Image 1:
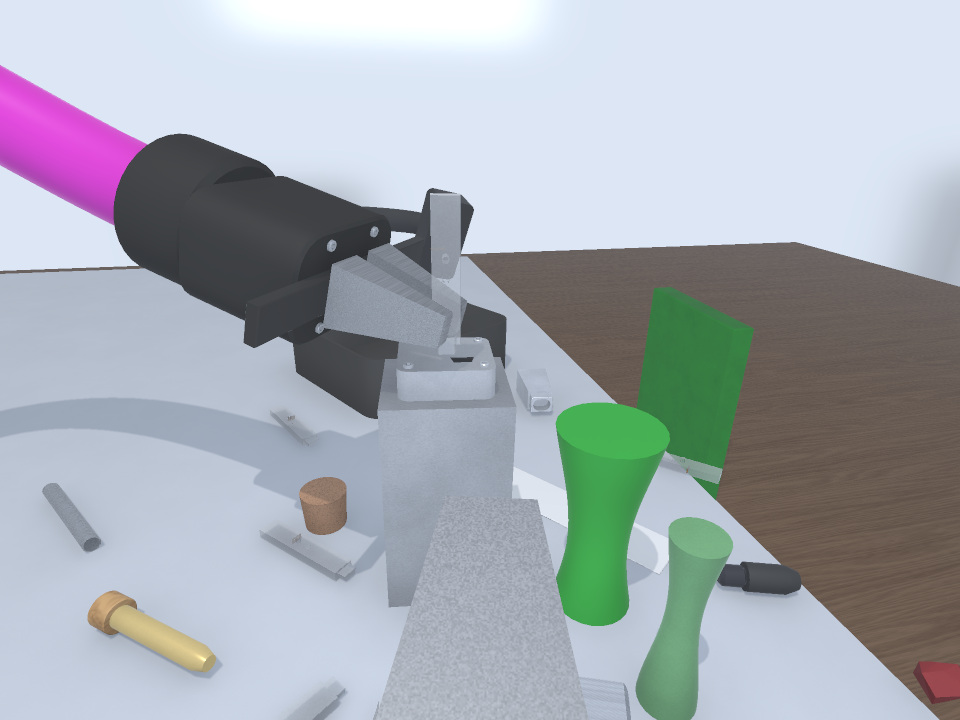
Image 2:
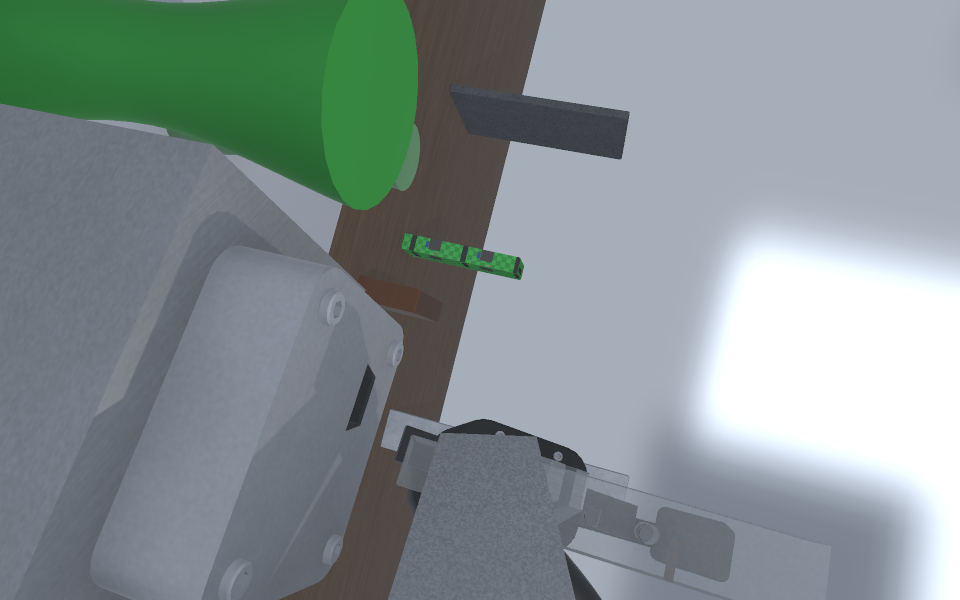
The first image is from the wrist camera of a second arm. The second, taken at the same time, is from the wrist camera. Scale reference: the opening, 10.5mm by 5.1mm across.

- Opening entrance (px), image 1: (462, 359)
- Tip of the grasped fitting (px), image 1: (446, 353)
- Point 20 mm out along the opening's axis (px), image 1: (462, 320)
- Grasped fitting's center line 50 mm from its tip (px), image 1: (445, 243)
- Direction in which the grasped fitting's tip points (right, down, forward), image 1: [-0.02, 0.92, 0.40]
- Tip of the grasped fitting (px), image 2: (406, 459)
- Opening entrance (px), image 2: (362, 399)
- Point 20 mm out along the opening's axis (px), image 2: (474, 430)
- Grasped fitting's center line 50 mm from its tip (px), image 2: (688, 545)
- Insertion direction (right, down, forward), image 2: [-0.95, -0.22, 0.20]
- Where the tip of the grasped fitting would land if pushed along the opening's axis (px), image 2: (366, 448)
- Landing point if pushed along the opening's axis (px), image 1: (446, 368)
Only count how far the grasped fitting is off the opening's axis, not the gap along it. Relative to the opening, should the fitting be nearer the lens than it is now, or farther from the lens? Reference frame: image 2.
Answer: Nearer
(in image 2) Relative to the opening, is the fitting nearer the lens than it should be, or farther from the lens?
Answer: Farther
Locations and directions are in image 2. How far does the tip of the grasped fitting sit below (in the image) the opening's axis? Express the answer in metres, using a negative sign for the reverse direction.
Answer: 0.0079
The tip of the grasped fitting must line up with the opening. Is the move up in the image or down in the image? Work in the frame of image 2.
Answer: Up
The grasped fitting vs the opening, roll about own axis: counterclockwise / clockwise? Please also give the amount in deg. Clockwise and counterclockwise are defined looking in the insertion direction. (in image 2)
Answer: Clockwise, 1.4°
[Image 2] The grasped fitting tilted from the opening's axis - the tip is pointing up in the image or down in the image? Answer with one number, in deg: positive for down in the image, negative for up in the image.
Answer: -0.3
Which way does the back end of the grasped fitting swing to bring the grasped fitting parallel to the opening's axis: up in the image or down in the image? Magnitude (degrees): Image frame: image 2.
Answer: Up, 0.3°
